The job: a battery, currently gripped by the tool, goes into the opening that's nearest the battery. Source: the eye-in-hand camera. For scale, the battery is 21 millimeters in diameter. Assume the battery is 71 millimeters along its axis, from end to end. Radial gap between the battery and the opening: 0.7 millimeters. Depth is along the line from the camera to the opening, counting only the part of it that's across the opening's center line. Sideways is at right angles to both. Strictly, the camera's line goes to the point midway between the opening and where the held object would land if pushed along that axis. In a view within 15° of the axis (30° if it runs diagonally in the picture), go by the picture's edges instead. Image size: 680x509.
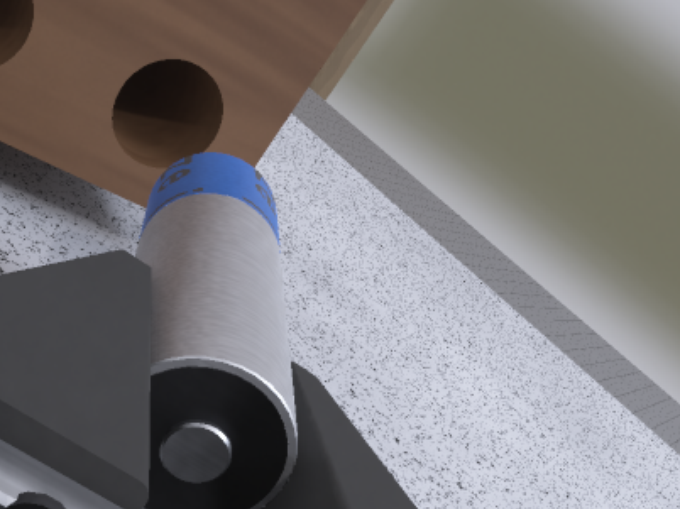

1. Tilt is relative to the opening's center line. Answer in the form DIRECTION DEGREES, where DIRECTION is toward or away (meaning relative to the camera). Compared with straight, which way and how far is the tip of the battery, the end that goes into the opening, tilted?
away 18

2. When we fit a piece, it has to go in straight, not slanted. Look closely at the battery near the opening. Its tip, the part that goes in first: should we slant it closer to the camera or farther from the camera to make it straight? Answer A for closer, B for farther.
A

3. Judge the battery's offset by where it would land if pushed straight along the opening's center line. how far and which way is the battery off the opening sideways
2.3 mm left

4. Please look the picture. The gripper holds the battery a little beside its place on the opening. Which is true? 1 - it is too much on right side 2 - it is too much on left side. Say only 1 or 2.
2

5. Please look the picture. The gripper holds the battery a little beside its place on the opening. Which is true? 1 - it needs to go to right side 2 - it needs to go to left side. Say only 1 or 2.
1

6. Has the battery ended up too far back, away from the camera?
No

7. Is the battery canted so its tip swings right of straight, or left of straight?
Right

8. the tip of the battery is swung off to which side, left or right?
right

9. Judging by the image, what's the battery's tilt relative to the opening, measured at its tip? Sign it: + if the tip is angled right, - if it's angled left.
11°
